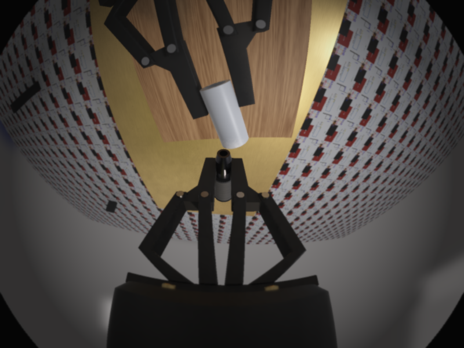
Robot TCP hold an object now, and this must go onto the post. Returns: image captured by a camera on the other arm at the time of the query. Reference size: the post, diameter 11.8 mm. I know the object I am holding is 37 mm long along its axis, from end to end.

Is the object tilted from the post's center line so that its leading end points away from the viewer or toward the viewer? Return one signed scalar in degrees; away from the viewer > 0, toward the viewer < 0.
-9

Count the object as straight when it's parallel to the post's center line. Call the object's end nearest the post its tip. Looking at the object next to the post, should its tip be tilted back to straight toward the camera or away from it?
Its tip should be tilted back away from the camera.

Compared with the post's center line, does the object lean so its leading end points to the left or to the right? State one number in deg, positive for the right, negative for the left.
20

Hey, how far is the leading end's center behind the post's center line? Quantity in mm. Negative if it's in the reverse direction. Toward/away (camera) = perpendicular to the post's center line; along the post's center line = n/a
-2.4

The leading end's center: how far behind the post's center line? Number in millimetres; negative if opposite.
-2.4

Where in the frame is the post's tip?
(223, 153)

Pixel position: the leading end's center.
(235, 140)

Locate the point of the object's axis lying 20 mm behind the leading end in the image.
(224, 112)

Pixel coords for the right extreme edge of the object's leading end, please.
(248, 137)

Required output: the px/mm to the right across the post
1.4

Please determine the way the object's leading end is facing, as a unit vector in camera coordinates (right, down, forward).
[0.30, 0.71, 0.63]

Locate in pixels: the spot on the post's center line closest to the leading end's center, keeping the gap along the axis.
(223, 138)

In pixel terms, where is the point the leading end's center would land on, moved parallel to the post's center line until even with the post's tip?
(234, 156)
